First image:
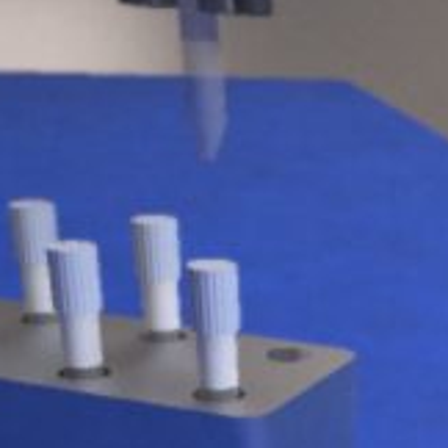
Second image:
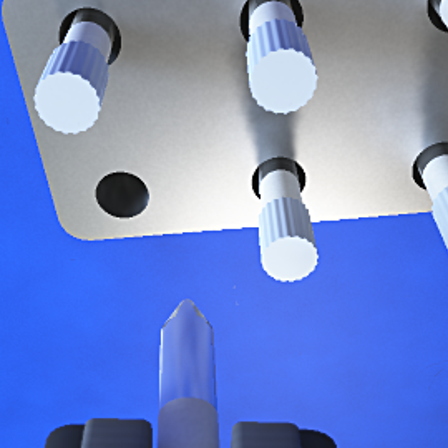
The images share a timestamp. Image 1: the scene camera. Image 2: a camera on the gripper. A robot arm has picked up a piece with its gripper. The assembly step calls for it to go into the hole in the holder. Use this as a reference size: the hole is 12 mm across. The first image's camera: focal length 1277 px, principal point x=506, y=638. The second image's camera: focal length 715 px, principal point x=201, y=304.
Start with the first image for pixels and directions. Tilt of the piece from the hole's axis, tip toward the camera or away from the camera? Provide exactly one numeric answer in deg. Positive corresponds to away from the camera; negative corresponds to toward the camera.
-1
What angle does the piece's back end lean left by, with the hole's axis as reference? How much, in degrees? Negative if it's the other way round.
+1
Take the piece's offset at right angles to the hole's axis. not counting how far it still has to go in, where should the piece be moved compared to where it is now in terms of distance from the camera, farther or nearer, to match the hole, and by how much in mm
nearer, 4 mm
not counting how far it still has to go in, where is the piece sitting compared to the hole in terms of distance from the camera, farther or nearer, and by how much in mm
farther, 4 mm
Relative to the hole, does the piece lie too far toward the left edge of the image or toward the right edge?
It lies too far toward the left edge.
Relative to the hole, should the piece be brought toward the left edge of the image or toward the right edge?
It should be brought toward the right edge.
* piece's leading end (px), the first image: x=209, y=159
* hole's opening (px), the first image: x=287, y=354
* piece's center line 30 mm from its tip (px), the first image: x=198, y=16
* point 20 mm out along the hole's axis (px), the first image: x=284, y=273
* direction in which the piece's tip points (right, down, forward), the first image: [-0.03, 0.88, 0.47]
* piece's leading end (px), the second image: x=187, y=303
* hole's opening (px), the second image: x=122, y=195
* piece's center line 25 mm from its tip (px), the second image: x=188, y=416
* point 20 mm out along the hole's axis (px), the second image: x=113, y=247
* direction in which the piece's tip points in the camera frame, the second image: [-0.02, -0.64, 0.76]
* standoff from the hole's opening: 45 mm
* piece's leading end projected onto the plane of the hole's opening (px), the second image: x=192, y=171
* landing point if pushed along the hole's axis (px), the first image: x=219, y=350
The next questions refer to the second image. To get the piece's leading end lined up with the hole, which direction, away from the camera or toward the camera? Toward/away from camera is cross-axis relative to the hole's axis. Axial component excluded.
away
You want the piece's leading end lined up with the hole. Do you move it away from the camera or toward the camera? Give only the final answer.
away
